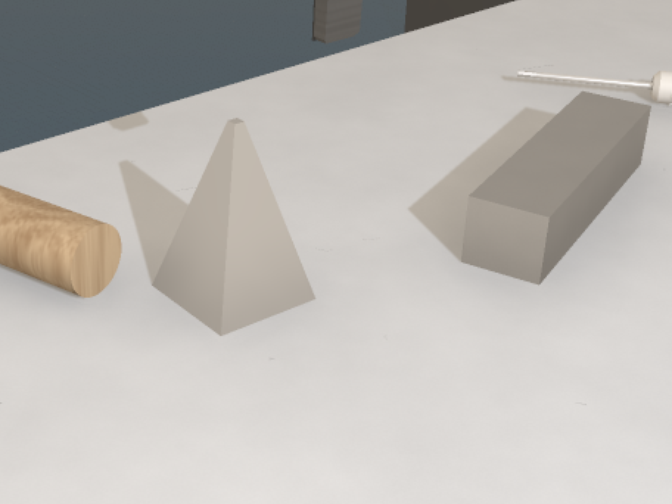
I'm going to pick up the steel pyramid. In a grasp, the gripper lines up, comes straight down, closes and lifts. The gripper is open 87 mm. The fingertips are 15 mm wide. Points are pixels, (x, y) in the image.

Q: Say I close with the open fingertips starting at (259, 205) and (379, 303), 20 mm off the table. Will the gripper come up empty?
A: Yes.
